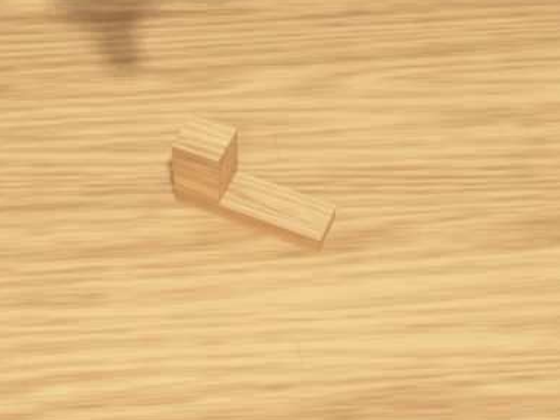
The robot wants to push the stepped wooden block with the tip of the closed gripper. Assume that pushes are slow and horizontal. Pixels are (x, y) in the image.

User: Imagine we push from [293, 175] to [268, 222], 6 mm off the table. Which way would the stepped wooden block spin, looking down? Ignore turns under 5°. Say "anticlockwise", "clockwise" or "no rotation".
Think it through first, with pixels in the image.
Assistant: In the image, it goes mostly down.
The center of mass is at [231, 182]. Projected to the push's height, it's at [231, 196].
The push's line passes right of the center of mass.
Pushing down, right of the center of mass, turns it clockwise.
Answer: clockwise
